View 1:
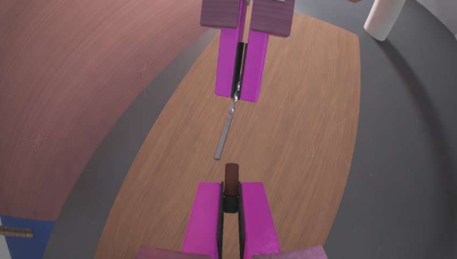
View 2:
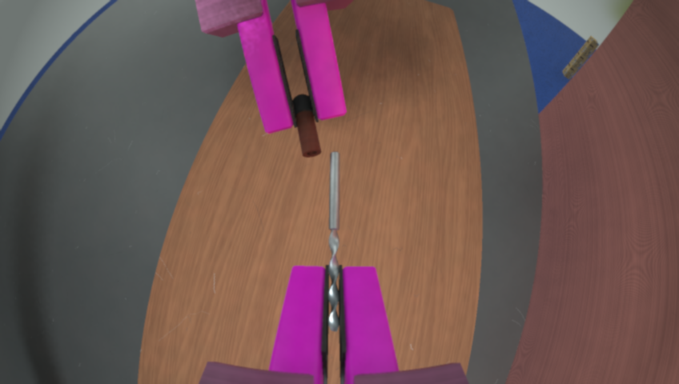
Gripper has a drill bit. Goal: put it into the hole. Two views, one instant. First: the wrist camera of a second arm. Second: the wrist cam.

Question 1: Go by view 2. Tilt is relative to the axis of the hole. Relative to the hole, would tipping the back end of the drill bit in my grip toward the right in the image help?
Yes

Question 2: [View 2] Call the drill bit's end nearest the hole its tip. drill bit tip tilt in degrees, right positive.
13

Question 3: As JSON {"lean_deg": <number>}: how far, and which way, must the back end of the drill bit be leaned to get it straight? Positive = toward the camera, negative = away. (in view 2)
{"lean_deg": -4}

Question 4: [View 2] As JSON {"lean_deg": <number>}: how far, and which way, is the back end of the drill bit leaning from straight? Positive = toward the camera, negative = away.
{"lean_deg": 4}

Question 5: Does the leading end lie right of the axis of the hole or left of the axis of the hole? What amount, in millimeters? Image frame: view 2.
8 mm right

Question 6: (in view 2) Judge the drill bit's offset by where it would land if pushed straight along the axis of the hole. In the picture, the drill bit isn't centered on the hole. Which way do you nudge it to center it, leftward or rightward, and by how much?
Leftward, 8 mm
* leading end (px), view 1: (216, 159)
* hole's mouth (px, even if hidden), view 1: (232, 165)
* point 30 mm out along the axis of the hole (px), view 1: (233, 115)
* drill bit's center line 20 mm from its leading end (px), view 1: (227, 125)
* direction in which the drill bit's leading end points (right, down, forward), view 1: [-0.26, 0.85, -0.46]
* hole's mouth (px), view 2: (311, 153)
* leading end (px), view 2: (335, 153)
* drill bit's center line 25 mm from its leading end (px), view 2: (334, 225)
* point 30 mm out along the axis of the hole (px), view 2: (329, 238)
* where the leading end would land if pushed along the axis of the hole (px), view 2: (333, 147)
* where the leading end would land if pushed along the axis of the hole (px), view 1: (216, 163)
